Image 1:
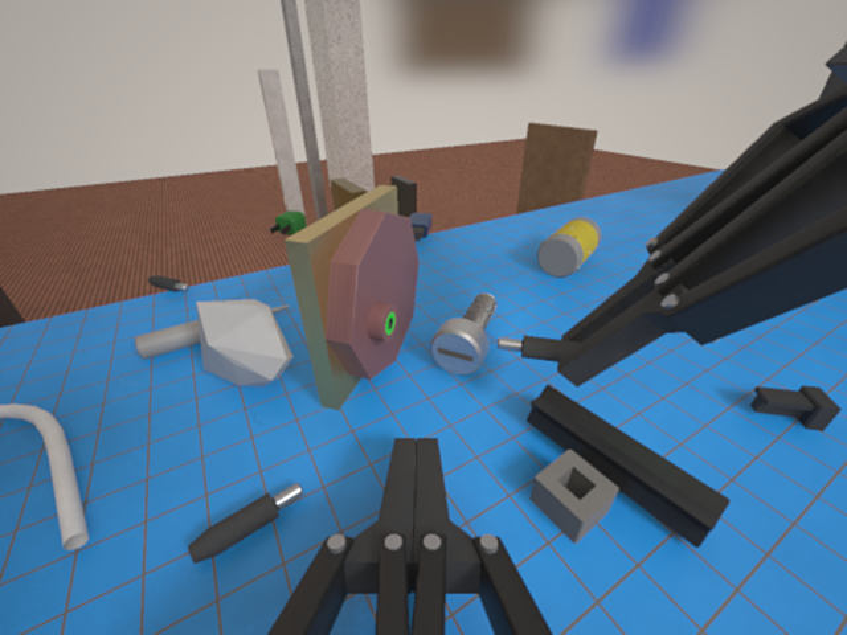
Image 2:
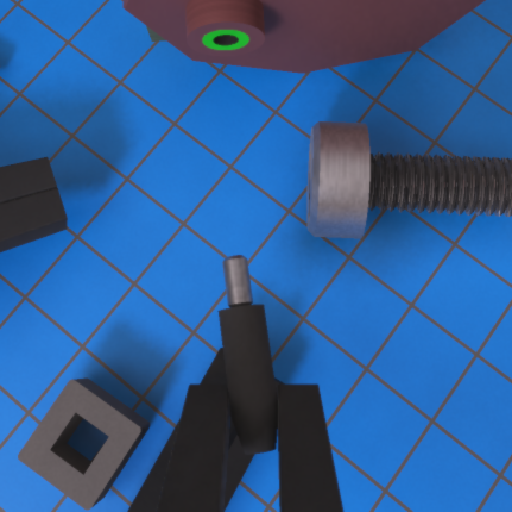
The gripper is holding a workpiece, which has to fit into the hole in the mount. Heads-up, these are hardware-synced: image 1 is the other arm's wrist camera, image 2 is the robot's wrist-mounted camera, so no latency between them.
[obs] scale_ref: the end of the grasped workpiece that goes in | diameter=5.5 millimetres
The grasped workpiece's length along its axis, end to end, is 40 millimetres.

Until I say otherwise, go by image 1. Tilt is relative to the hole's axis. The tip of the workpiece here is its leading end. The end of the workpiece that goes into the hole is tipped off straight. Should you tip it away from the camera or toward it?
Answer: away

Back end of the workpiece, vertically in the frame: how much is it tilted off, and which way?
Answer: 3.1°, up
